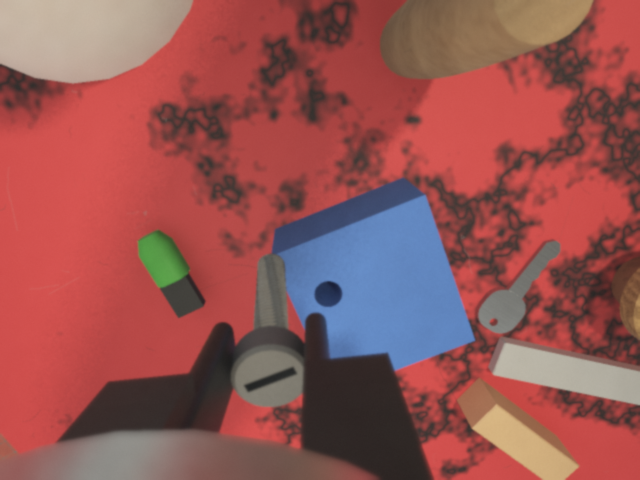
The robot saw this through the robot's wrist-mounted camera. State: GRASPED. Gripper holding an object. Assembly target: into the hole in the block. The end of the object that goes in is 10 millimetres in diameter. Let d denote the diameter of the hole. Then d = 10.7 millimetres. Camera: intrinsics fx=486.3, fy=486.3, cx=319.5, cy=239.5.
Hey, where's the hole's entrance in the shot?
x=328, y=294
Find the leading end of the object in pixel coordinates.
x=271, y=265
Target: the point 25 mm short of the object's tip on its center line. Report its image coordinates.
x=271, y=302
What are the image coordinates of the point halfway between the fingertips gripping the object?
x=272, y=344
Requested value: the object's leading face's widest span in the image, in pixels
27
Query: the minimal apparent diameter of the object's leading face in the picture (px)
24
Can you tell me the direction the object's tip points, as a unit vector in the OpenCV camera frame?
[-0.09, -0.40, 0.91]
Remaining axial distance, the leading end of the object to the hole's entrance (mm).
7.1 mm
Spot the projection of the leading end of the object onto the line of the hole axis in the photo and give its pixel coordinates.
x=329, y=301
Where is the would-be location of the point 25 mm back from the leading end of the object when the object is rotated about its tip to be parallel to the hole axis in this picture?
x=267, y=293
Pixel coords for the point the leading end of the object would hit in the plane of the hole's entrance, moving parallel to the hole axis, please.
x=272, y=258
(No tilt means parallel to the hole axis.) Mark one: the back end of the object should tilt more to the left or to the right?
left
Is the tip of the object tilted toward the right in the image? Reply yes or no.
no
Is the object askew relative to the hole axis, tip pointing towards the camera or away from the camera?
Towards
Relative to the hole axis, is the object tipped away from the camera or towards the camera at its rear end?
Away
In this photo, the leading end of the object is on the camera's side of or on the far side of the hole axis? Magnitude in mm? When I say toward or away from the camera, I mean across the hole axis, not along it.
14.8 mm to the camera's side
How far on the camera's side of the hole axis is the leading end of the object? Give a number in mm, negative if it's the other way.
14.8
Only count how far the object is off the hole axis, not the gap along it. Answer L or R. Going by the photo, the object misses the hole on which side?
L
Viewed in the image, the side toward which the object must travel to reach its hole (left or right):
Right
